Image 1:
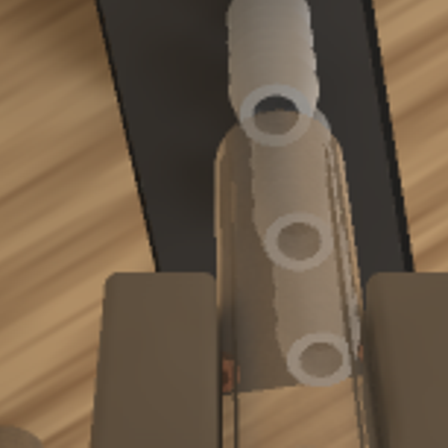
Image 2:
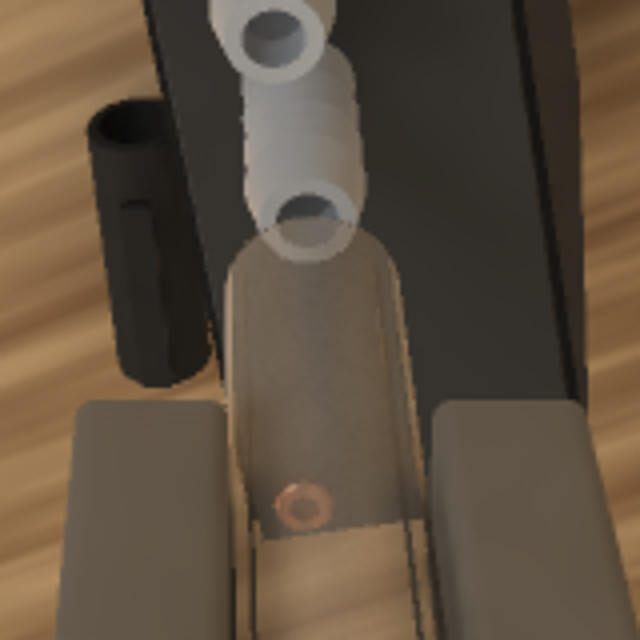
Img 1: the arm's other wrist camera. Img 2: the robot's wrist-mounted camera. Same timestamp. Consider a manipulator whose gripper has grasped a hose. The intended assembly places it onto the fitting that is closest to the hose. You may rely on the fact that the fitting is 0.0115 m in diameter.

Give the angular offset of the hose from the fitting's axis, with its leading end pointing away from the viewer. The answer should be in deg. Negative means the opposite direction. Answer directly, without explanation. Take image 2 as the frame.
0
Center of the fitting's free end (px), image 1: [275, 115]
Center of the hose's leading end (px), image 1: [279, 163]
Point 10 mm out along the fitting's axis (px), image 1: [279, 163]
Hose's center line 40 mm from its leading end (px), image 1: [297, 416]
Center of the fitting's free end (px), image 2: [307, 221]
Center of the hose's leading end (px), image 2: [312, 288]
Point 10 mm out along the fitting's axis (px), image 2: [312, 287]
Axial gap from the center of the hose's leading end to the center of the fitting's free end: 10 mm
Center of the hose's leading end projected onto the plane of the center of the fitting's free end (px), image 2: [307, 221]
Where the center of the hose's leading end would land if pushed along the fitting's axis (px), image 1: [275, 115]
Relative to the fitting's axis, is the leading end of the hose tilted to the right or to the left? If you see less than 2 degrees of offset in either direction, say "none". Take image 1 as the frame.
none
